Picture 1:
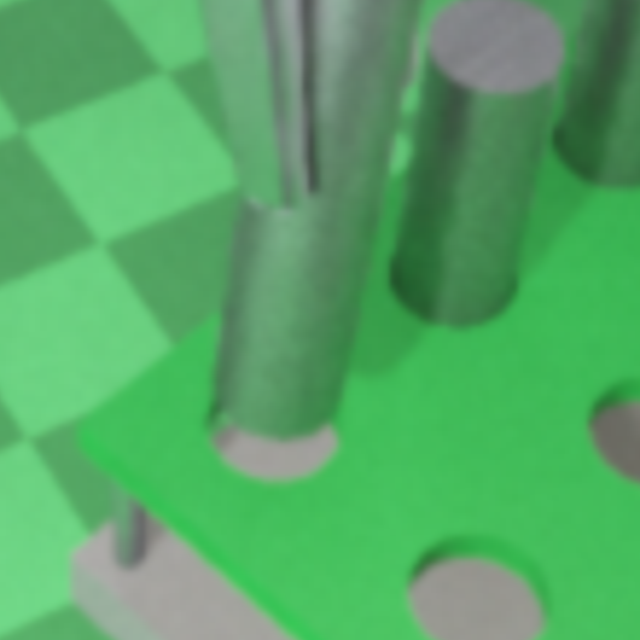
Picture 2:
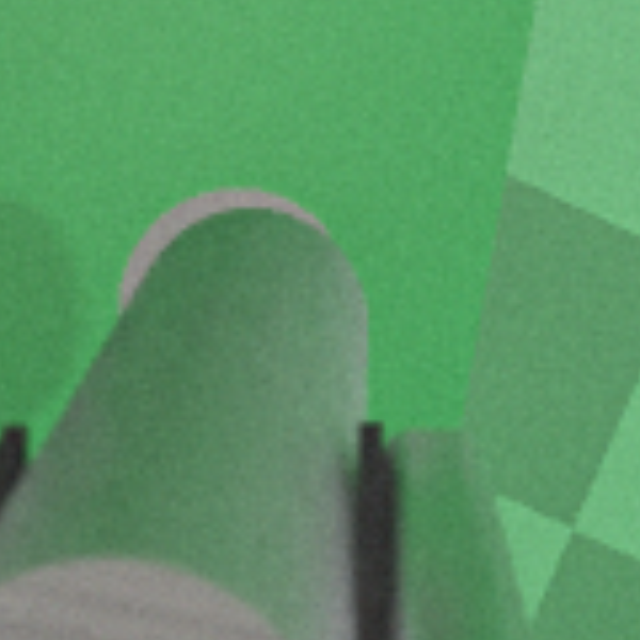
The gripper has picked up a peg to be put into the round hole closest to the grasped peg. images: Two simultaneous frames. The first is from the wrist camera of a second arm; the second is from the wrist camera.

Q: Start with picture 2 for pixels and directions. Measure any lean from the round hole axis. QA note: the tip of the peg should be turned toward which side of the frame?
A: Left
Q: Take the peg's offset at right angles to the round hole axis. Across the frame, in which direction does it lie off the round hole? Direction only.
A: right
